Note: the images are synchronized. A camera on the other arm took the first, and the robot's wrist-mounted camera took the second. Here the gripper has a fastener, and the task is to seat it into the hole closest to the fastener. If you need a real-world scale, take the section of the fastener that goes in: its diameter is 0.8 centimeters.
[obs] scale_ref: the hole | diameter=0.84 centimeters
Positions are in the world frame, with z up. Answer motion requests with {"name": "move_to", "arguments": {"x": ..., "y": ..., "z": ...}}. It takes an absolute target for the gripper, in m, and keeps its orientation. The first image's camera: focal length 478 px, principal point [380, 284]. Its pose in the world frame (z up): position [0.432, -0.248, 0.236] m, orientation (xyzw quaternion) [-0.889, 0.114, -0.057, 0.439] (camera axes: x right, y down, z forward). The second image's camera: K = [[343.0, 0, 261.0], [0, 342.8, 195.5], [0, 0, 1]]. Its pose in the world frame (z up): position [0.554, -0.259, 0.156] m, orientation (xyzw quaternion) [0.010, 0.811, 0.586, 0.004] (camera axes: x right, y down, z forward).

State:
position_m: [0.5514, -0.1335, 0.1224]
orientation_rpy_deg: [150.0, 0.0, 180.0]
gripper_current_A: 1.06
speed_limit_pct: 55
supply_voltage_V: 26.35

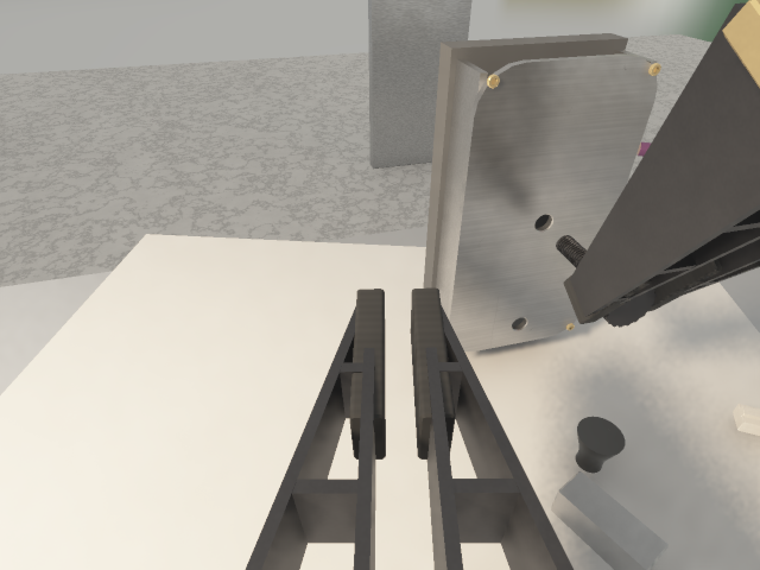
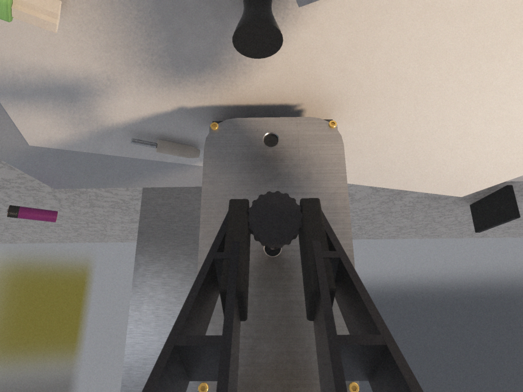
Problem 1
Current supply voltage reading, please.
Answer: 26.35 V
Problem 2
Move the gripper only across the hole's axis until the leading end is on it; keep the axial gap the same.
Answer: {"name": "move_to", "arguments": {"x": 0.5514, "y": -0.1335, "z": 0.1226}}
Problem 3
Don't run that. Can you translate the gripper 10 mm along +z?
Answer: {"name": "move_to", "arguments": {"x": 0.5514, "y": -0.1335, "z": 0.1324}}
